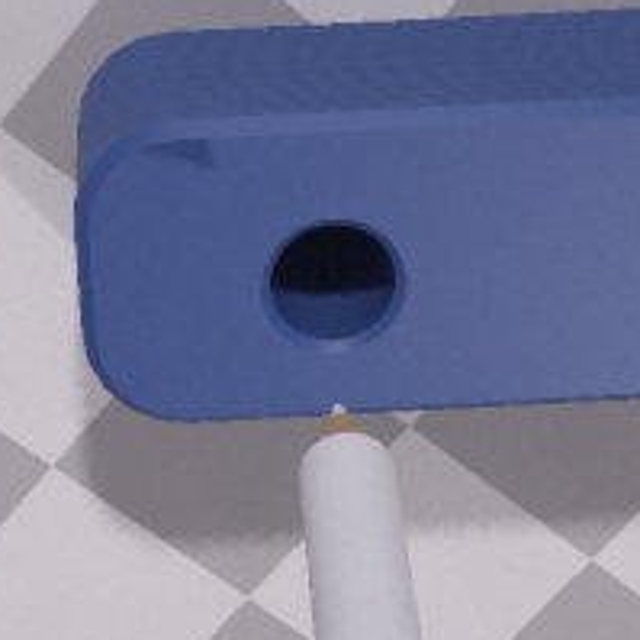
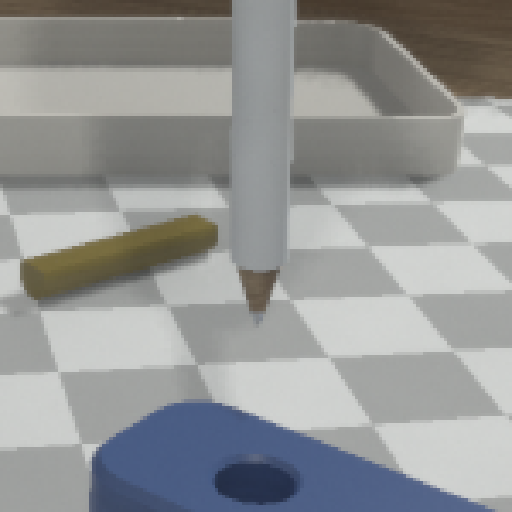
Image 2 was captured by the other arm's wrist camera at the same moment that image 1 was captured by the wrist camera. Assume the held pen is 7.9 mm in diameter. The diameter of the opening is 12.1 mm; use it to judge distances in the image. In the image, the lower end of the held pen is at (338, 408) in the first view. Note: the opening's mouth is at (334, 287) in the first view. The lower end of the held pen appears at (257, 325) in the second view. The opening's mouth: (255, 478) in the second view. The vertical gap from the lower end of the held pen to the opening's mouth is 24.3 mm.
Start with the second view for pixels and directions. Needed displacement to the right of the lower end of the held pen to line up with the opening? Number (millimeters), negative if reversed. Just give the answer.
+1.7

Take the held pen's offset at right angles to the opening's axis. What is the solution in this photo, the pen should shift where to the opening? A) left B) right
B

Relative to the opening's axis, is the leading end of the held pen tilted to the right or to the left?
right

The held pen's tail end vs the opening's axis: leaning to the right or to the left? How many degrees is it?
left, 3 degrees

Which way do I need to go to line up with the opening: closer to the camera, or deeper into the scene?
Closer to the camera.

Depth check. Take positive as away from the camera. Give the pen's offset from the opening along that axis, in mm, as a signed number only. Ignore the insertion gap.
+0.7

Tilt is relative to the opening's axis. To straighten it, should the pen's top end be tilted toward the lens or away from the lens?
Away from the lens, 3 degrees.

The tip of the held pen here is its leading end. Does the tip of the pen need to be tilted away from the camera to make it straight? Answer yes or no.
no
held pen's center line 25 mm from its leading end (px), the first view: (360, 578)
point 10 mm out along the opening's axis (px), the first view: (343, 332)
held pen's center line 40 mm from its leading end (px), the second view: (262, 47)
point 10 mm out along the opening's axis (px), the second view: (260, 418)
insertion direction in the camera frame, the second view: [-0.04, 0.89, 0.45]
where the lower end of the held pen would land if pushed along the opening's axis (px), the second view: (244, 474)
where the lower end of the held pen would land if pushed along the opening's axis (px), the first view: (315, 290)
